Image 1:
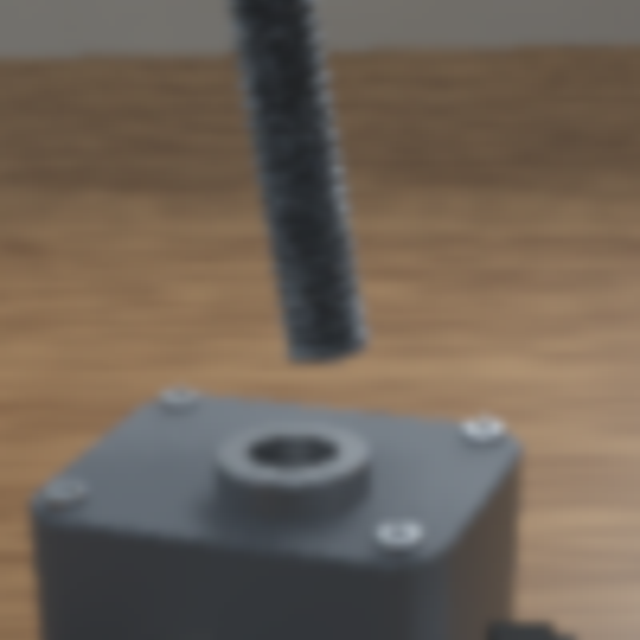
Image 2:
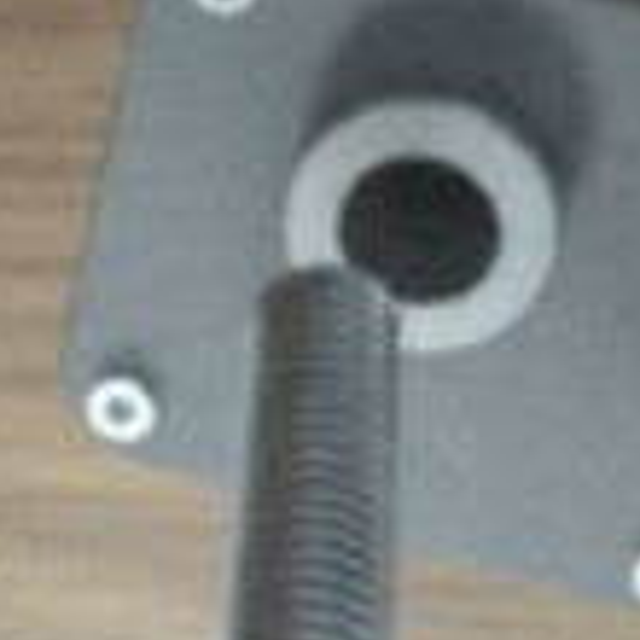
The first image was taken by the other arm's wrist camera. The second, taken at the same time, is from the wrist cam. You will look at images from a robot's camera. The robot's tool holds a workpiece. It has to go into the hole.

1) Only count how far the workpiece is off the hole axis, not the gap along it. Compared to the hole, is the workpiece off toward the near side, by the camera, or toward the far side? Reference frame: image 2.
Toward the far side, 1.6 mm.
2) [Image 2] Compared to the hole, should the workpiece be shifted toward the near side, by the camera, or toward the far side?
Toward the near side, 1.6 mm.
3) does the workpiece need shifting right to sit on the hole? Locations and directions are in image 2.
yes
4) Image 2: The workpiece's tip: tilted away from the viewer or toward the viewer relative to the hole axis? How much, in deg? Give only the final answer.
2° away
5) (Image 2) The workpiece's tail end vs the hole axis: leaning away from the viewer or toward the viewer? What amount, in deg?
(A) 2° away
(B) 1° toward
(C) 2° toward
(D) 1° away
C
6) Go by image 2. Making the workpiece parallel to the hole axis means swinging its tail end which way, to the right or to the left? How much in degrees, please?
9° left
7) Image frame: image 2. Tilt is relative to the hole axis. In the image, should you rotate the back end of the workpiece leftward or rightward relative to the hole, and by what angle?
Leftward, 9°
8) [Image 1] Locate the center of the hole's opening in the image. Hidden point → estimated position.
(292, 451)
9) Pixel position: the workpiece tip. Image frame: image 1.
(328, 352)
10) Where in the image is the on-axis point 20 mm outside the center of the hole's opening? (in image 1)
(290, 282)
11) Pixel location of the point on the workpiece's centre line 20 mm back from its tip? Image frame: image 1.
(299, 174)
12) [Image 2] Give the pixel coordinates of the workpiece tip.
(324, 326)
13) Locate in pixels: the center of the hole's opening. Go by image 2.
(418, 232)
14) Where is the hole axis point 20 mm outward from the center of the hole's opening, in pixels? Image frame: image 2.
(367, 392)
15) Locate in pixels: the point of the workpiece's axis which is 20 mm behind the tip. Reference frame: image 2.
(315, 504)
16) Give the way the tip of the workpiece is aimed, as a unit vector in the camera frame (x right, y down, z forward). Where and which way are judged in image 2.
[0.09, -0.70, 0.71]
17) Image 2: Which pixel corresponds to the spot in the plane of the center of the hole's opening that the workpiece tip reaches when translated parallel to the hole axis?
(356, 234)
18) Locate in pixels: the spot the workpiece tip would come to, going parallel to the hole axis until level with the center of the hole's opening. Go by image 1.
(328, 450)
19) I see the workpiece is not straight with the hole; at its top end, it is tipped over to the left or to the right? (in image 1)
It is tipped to the left.
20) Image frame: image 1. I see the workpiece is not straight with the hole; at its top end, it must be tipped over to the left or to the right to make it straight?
It must be tipped to the right.
